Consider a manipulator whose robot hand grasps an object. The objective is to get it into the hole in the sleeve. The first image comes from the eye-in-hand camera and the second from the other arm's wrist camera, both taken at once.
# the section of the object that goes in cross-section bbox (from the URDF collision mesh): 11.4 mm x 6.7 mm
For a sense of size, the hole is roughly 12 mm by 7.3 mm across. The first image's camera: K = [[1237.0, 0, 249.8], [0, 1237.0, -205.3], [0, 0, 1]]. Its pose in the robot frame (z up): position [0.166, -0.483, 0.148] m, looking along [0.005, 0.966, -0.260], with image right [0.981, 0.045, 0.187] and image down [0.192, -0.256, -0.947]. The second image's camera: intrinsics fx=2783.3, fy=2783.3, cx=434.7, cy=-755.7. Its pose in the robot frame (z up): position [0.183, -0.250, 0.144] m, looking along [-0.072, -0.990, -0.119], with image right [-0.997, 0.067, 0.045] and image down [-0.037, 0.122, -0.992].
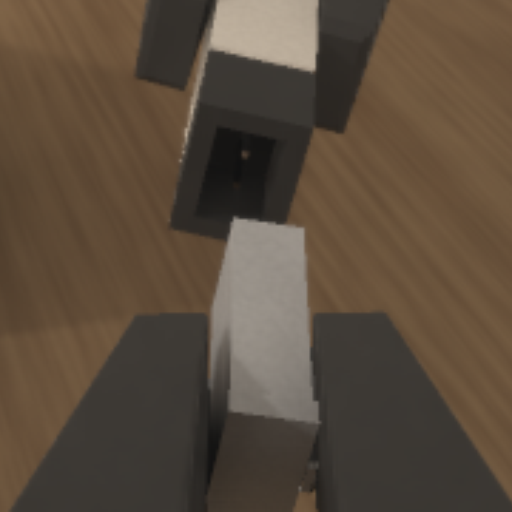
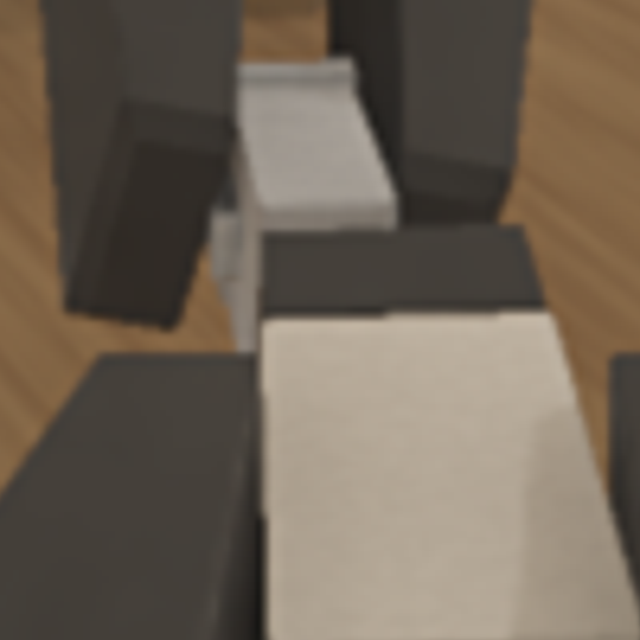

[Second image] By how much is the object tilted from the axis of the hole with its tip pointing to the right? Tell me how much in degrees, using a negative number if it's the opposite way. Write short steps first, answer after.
Tip at [325, 317]
20 mm back along its center line: [288, 188]
If it were straight, that would be at [313, 181]
The difference has a component of 25.9 px to the left
At about 17.76 px/mm, that's 25.9 / 17.76 = 1.5 mm
Its tail end leans asin(1.5 / 20) = 4° that way, so its tip points to the right
Answer: 4
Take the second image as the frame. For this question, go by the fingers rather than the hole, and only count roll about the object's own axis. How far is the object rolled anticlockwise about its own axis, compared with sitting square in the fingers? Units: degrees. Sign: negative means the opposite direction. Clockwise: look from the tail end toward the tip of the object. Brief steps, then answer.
Across its tip, its midline runs from [257, 319] to [392, 315]
Square in the fingers, that would run from [258, 305] to [390, 329]
So it's rolled about 11° clockwise
Answer: -11
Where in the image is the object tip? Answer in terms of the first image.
[257, 266]
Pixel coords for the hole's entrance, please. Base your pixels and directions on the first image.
[239, 179]
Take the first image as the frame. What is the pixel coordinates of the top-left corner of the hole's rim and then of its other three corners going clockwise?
[217, 125], [286, 141], [261, 231], [193, 216]
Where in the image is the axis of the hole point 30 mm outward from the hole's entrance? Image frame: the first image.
[211, 420]
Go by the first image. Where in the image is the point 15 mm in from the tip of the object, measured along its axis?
[257, 398]
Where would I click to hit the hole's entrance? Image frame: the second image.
[392, 411]
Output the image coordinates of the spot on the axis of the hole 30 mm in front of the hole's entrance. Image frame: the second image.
[361, 187]
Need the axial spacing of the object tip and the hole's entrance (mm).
11.6
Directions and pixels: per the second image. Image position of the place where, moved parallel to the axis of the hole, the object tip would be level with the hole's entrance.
[333, 415]
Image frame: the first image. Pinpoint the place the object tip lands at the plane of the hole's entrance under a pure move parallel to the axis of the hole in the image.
[264, 186]
